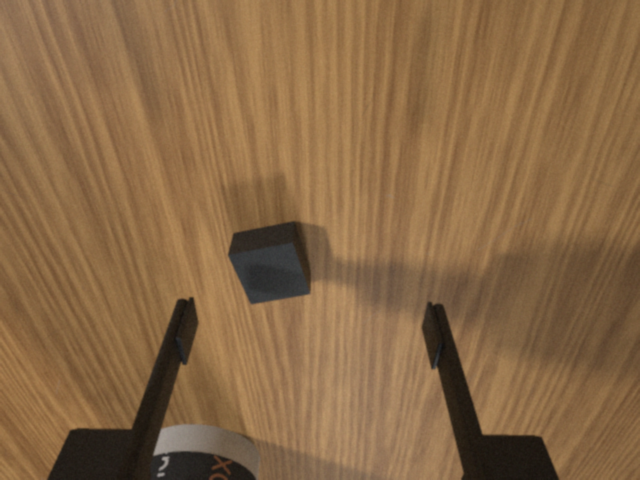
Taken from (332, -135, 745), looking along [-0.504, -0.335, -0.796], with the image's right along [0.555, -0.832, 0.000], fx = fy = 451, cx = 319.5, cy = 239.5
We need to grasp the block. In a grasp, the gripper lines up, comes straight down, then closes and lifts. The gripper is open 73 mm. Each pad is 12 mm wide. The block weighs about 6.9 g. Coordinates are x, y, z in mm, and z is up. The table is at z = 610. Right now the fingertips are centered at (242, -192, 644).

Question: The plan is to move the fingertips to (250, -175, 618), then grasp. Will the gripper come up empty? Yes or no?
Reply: Yes

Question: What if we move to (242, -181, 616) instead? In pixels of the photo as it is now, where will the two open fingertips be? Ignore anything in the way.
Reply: (187, 243) and (389, 247)

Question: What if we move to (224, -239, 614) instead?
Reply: (296, 326) and (466, 329)
